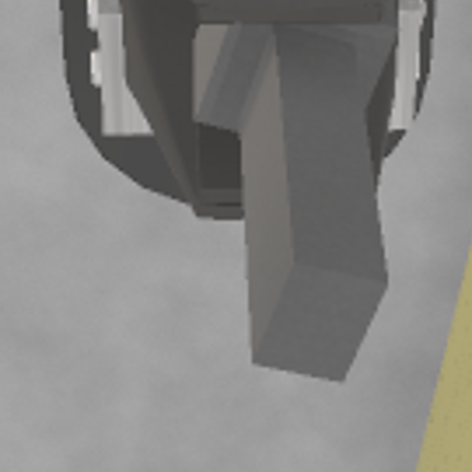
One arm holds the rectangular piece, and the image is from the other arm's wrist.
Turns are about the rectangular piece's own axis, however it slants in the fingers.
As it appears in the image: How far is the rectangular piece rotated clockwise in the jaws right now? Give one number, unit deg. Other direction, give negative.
16.9
